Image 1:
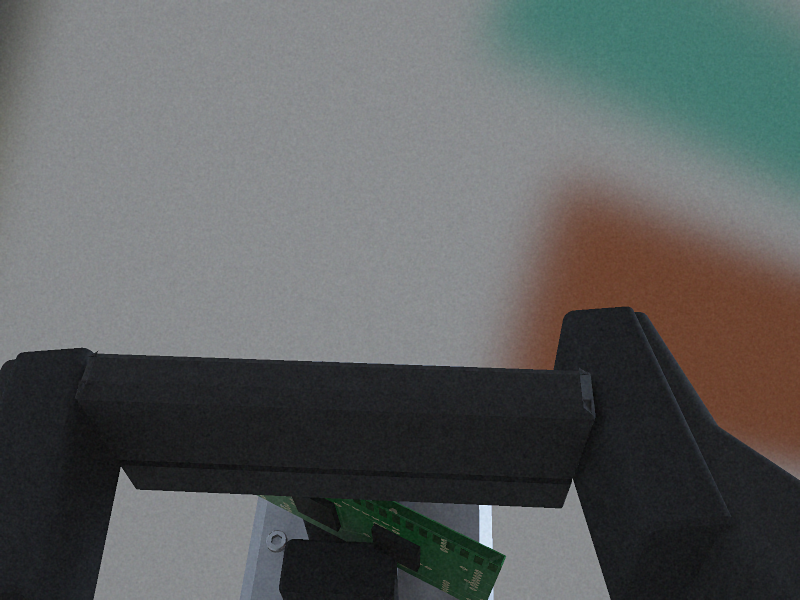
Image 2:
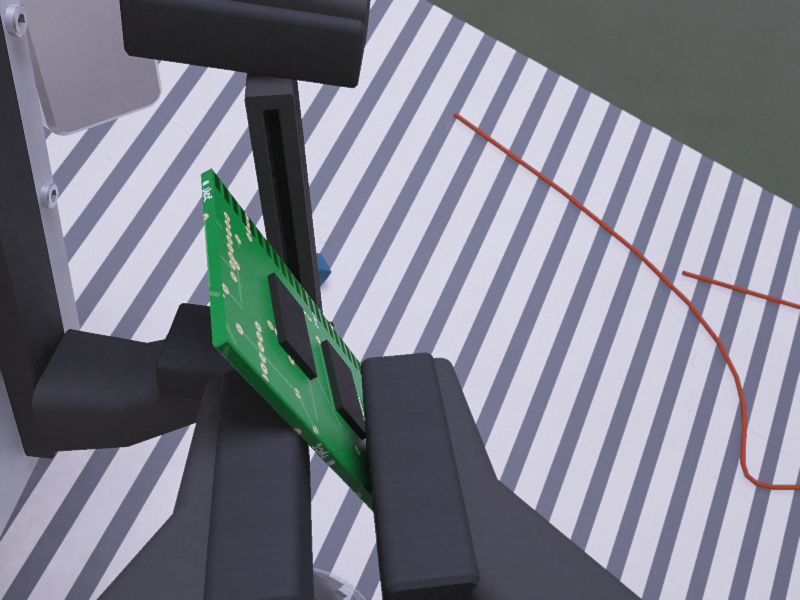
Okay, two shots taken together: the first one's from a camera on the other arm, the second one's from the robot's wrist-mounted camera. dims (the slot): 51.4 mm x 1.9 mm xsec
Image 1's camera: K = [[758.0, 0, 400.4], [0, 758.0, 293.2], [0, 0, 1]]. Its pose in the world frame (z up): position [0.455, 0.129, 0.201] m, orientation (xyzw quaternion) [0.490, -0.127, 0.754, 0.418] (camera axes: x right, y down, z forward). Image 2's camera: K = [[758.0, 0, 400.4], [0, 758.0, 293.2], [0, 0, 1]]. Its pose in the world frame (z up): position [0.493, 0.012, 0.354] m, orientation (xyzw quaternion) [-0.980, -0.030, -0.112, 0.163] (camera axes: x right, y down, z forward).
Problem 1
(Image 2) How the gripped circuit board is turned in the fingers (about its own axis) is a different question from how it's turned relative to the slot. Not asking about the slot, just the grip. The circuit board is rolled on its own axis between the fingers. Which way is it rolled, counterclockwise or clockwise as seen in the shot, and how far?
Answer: Counterclockwise, 23°
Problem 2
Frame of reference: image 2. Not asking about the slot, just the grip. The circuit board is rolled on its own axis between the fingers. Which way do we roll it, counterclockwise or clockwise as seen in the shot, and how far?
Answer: Clockwise, 23°
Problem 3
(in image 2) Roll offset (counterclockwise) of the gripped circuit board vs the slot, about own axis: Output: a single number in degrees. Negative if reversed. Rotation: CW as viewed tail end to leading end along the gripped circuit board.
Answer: 23
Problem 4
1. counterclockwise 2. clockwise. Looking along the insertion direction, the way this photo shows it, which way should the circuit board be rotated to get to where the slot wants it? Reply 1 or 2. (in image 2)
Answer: 2
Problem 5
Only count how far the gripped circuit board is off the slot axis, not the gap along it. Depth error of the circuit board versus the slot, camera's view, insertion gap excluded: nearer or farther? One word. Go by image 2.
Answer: farther
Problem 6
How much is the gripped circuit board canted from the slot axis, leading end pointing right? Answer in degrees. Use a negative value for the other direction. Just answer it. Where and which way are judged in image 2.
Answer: -7
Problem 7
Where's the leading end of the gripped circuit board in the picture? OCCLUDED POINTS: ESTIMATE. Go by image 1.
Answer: (329, 475)
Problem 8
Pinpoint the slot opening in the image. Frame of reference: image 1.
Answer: (348, 477)
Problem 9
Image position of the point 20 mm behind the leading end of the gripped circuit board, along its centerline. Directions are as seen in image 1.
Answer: (341, 517)
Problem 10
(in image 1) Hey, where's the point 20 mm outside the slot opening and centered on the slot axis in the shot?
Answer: (357, 535)
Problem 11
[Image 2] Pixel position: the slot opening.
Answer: (292, 272)
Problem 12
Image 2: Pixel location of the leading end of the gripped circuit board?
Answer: (305, 299)
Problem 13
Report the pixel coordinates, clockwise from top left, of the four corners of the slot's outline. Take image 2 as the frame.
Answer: (262, 113), (278, 112), (314, 390), (303, 391)
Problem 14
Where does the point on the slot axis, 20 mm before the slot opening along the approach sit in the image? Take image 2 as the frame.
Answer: (293, 369)
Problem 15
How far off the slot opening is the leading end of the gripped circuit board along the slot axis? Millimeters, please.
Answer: 2.9 mm
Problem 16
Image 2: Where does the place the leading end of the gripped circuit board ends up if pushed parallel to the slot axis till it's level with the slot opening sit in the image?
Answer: (305, 286)
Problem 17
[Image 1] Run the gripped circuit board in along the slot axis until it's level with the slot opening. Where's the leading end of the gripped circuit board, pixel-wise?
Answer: (327, 465)
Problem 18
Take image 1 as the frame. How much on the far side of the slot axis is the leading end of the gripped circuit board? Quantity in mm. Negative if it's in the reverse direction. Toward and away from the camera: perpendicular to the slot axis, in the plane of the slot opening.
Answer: 2.3
